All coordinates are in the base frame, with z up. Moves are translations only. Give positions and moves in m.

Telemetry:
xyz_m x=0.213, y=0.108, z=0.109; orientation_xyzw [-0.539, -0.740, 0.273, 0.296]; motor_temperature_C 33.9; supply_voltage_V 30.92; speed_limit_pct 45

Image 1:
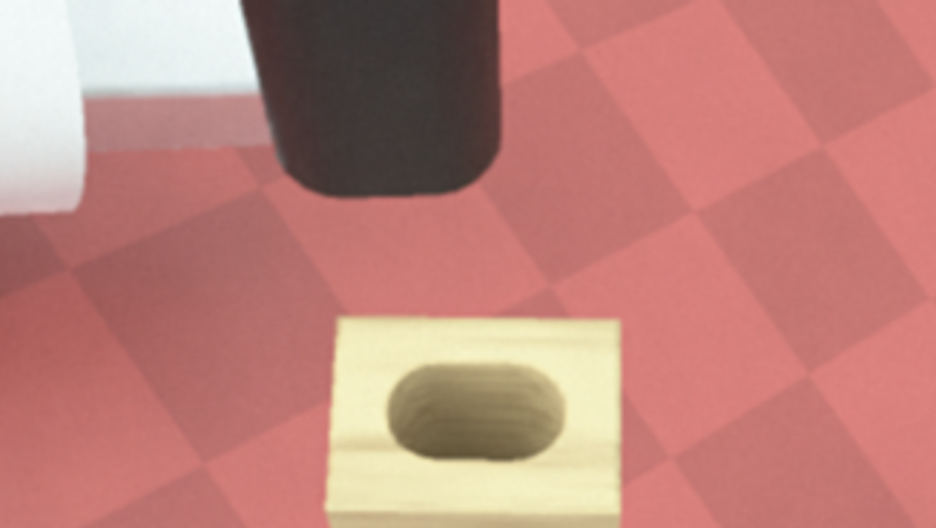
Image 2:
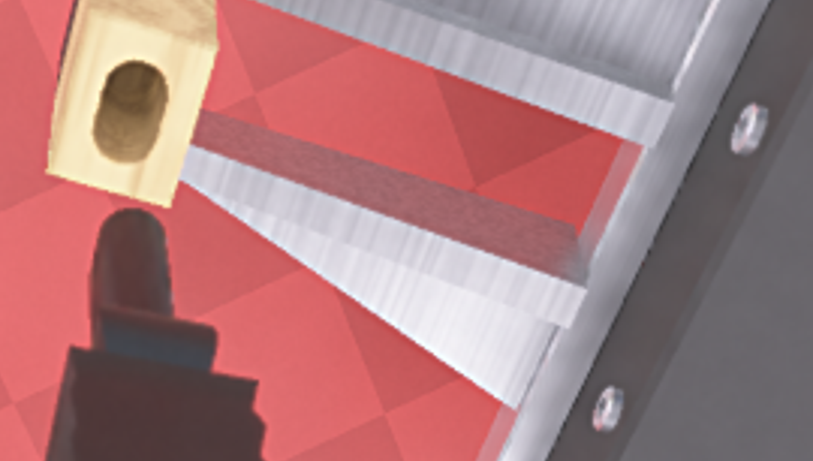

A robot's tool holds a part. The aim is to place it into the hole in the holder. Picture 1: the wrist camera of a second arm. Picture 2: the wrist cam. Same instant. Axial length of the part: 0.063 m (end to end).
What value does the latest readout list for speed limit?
45%
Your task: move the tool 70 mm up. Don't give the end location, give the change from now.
x=0.000, y=0.000, z=0.070
